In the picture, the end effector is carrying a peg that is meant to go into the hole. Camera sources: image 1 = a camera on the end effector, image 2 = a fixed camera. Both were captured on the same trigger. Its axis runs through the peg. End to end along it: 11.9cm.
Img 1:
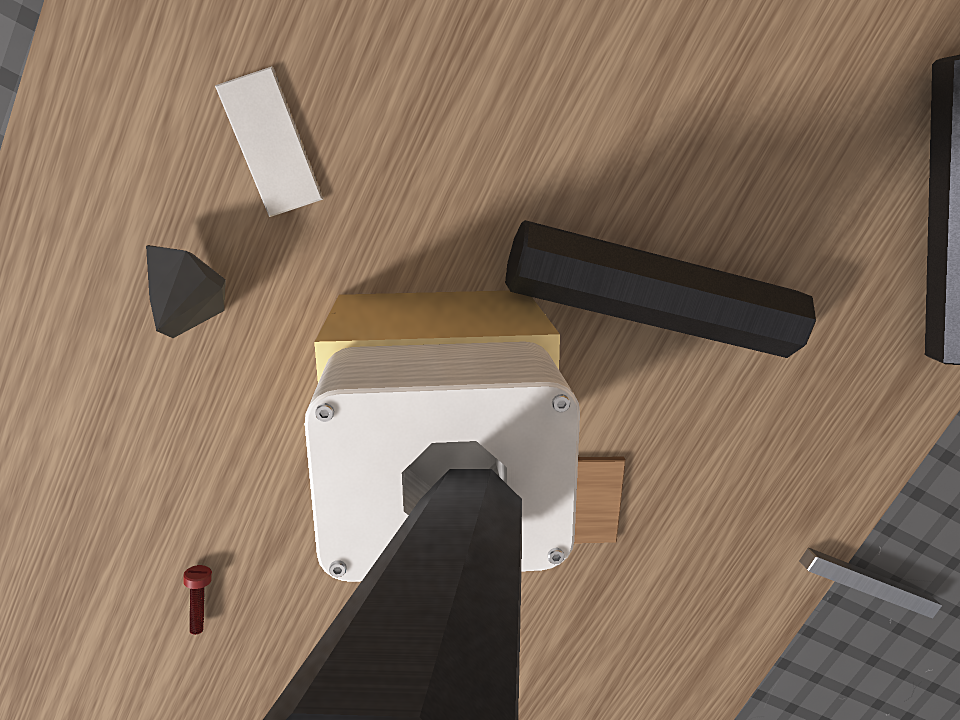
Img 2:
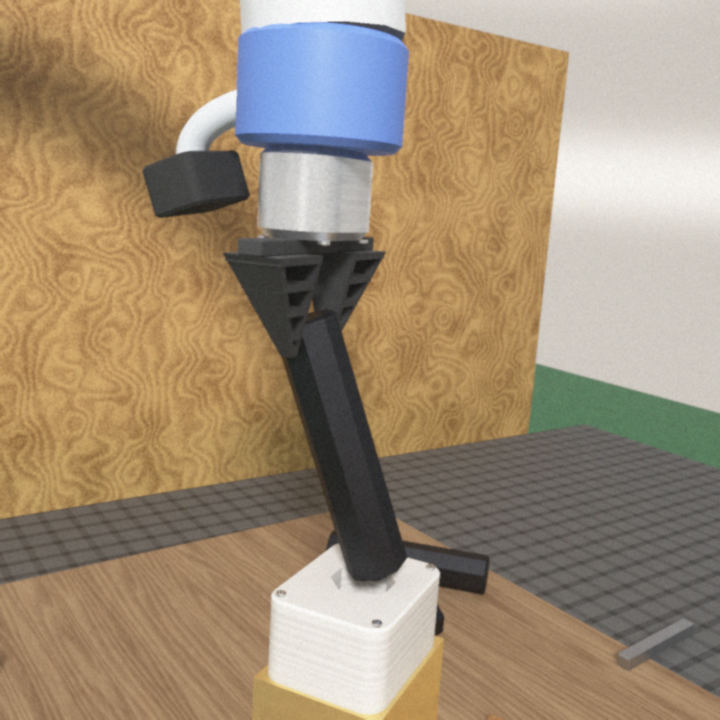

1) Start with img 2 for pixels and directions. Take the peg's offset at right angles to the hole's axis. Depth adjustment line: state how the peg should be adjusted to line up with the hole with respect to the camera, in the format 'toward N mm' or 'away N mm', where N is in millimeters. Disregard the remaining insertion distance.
toward 1.4 mm
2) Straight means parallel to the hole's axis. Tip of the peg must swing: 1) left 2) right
1
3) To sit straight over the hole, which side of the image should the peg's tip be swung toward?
Left
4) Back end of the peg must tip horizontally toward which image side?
Right
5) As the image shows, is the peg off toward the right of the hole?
Yes
